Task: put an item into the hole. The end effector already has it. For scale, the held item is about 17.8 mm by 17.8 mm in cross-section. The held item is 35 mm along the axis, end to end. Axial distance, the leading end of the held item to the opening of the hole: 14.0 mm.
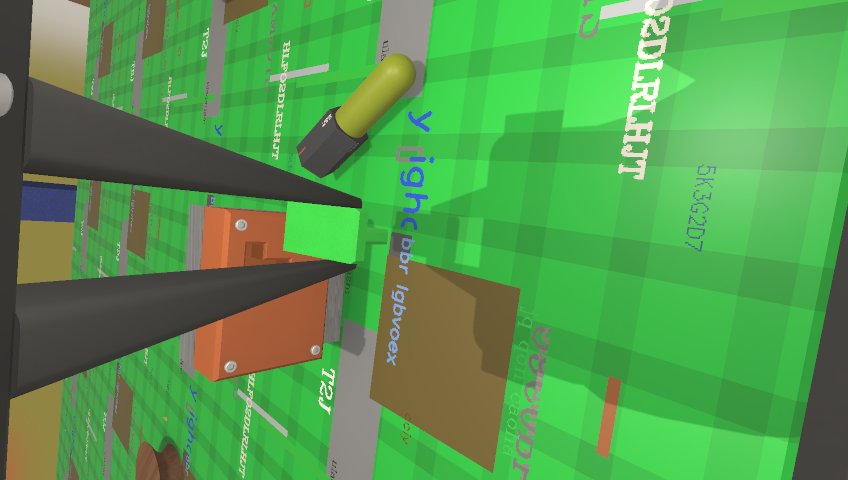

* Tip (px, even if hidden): [302, 226]

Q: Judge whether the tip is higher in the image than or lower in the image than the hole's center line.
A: Higher

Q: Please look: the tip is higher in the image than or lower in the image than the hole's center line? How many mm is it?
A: 18.3 mm higher

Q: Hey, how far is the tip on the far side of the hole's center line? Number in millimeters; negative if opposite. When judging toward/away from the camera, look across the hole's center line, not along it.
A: 1.6
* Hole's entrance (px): [268, 267]

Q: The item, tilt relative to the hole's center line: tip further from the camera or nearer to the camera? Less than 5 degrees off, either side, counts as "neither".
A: Nearer

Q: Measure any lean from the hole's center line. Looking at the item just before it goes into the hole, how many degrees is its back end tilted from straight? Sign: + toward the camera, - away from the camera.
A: -9°
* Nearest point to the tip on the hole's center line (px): [287, 273]
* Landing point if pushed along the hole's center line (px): [283, 223]
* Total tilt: 9 degrees
